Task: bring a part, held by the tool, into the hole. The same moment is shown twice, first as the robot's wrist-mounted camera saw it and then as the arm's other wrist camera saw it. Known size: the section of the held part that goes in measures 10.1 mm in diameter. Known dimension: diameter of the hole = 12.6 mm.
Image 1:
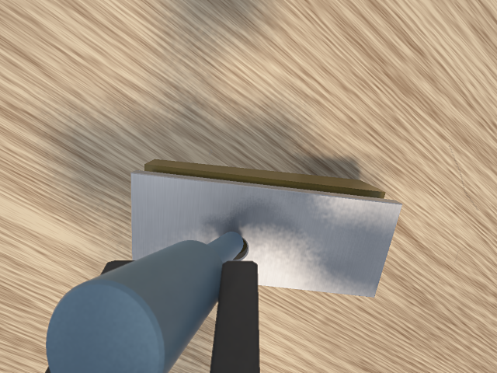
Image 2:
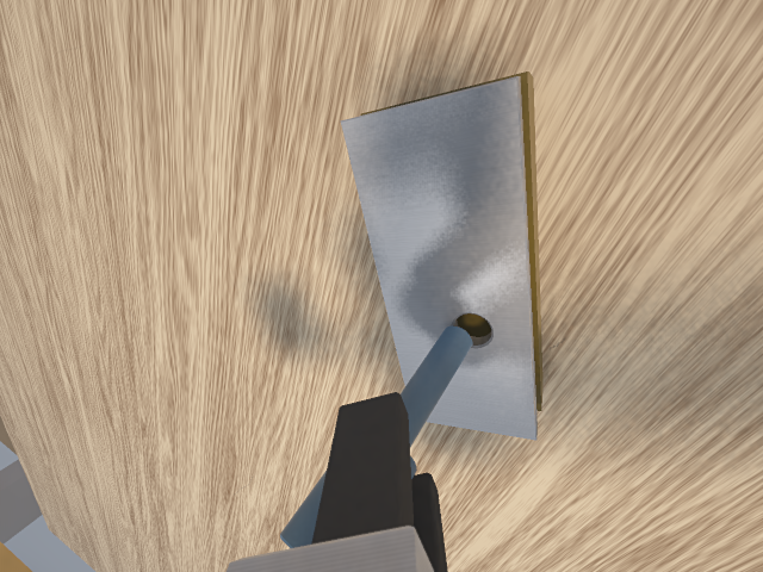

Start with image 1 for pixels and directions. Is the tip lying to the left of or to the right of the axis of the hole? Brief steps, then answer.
Tip at (232, 242), hole at (233, 248)
Gap along the axis ≈ 1.3 mm
Pushed straight in, it lands at (233, 241)
Its miss has a component of 1.8 px to the left
Scale that way ≈ 2.21 px/mm
Offset = 1.8 / 2.21 = 0.8 mm
Final answer: Left

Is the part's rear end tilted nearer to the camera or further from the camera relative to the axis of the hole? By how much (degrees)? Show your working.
Tip at (232, 242)
50 mm back along its center line: (179, 285)
If it were straight, that would be at (216, 344)
The difference has a component of 44.2 px nearer to the camera
At about 3.47 px/mm, that's 44.2 / 3.47 = 12.7 mm
Its rear end leans asin(12.7 / 50) = 15° that way, so its tip points further from the camera
Final answer: 15° nearer

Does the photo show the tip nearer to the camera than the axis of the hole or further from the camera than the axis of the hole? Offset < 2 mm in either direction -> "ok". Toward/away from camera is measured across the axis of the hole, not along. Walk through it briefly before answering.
Image 1: tip at (232, 242), hole at (233, 248)
Image 2: tip at (460, 334), hole at (471, 331)
Let g be the gap along the axis, d the offset away from image 1's camera, and s the offset to the right in image 1
s ≈ -0.8 mm
In image 1 it looks -2.5 mm out along the axis: 0.5 g + 0.87 d + 0.01 s = -2.5
In image 2 it looks 2.4 mm out along the axis: 0.59 g - 0.26 d - 0.76 s = 2.4
Solving: g = 1.4 mm, d = -3.7 mm
Final answer: Nearer
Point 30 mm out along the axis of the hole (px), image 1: (226, 294)
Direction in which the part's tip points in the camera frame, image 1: [0.18, 0.03, 0.98]
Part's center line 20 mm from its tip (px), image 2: (430, 380)
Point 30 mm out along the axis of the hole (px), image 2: (449, 395)
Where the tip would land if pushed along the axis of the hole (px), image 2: (461, 332)

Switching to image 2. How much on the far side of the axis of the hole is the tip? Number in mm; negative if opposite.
2.0

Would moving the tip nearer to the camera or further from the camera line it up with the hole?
Nearer
